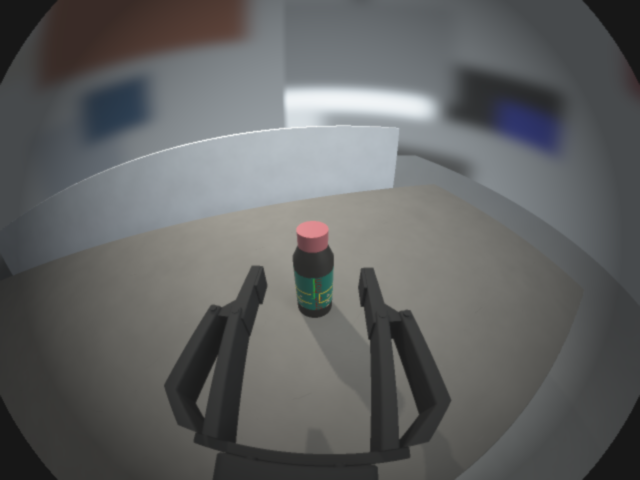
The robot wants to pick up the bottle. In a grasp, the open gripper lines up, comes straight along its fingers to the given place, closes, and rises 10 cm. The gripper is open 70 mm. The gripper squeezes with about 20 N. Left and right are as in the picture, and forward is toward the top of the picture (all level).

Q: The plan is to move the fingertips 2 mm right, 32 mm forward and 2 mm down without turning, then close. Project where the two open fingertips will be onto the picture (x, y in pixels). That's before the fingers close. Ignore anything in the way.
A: (274, 252) and (355, 253)

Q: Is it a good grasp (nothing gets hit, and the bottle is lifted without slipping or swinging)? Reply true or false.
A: false

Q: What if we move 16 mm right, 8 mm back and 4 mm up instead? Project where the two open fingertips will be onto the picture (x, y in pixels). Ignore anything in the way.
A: (284, 280) and (382, 281)

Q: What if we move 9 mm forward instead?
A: (267, 268) and (357, 269)

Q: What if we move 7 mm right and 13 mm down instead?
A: (276, 287) and (365, 289)

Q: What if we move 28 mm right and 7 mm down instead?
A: (303, 283) and (393, 282)
